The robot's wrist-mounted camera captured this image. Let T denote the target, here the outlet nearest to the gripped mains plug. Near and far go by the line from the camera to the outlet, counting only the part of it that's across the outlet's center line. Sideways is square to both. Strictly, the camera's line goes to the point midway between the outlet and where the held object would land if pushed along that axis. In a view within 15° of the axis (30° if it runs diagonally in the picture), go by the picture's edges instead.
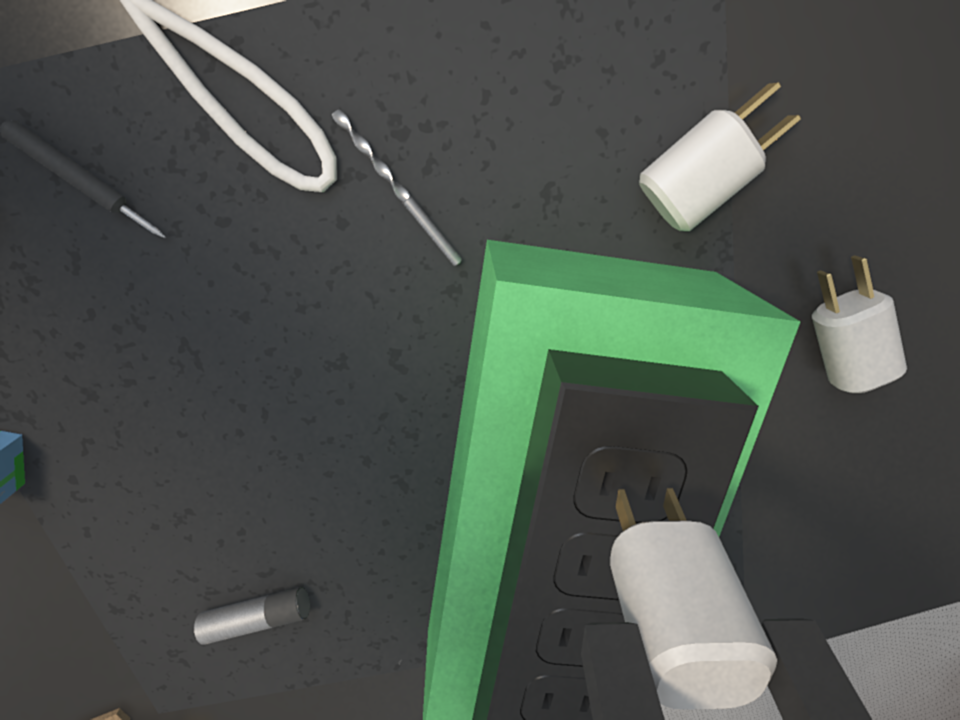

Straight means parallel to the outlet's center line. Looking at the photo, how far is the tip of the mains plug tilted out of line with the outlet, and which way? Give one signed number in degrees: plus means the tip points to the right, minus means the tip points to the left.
5°
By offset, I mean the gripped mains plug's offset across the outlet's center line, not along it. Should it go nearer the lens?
Yes
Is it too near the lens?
No
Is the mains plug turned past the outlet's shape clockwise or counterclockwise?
counterclockwise
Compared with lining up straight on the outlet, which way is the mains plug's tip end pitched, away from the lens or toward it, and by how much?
Toward the lens, 7°
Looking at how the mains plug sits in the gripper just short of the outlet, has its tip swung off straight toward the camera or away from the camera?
Its tip has swung 7° toward the camera.
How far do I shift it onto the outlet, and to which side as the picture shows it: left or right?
2.0 mm to the left
